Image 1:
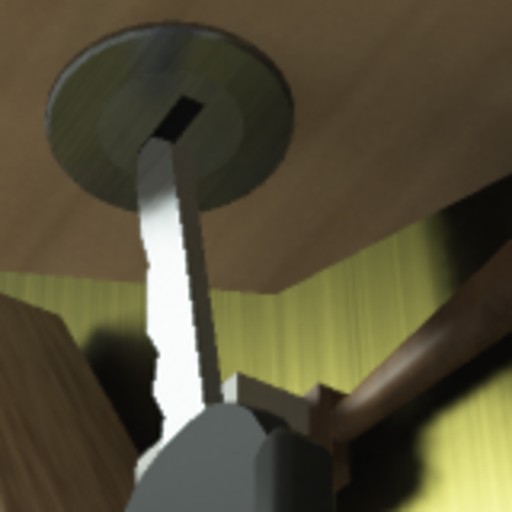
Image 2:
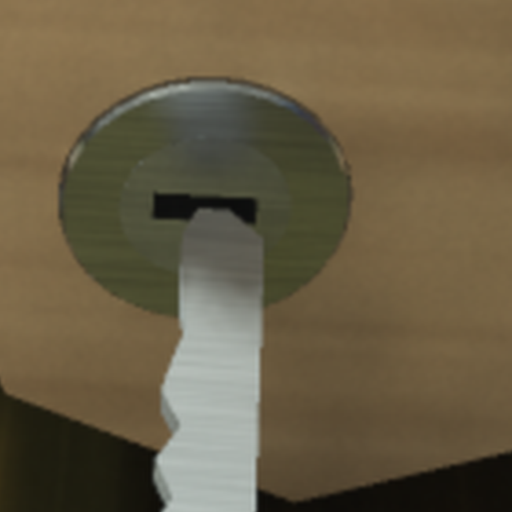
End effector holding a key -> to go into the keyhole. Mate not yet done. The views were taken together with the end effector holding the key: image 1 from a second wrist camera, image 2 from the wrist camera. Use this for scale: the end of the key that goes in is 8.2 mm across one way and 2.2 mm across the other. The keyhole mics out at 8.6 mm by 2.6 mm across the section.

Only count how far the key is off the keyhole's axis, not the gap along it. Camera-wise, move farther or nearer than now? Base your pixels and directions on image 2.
Farther

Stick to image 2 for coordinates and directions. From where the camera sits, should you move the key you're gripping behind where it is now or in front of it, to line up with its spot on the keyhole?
Behind

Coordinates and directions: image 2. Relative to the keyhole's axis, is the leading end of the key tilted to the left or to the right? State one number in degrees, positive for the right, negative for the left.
+5

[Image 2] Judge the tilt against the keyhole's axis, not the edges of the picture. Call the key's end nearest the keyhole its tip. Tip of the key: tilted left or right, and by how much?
Right by 5°

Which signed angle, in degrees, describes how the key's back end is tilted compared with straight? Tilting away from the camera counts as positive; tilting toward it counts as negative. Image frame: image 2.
+7°

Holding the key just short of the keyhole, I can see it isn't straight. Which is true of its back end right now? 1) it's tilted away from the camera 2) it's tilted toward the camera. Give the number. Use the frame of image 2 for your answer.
1
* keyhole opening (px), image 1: (171, 128)
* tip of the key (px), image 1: (155, 147)
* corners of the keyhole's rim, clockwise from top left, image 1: (182, 93), (205, 104), (160, 162), (136, 152)
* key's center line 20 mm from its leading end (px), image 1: (175, 317)
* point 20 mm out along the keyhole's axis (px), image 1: (176, 275)
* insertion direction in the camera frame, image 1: [-0.07, -0.70, 0.71]
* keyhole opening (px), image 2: (205, 208)
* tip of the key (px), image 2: (213, 219)
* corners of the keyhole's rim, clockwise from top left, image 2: (154, 192), (258, 198), (255, 224), (151, 218)
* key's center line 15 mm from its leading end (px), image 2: (205, 356)
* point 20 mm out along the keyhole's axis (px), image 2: (216, 365)
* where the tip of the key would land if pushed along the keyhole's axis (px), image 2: (210, 189)
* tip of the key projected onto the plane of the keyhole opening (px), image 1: (154, 118)

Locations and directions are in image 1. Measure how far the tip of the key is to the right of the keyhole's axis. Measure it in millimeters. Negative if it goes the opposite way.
-1.5

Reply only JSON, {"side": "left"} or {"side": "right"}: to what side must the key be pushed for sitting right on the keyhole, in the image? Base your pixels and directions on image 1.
{"side": "right"}
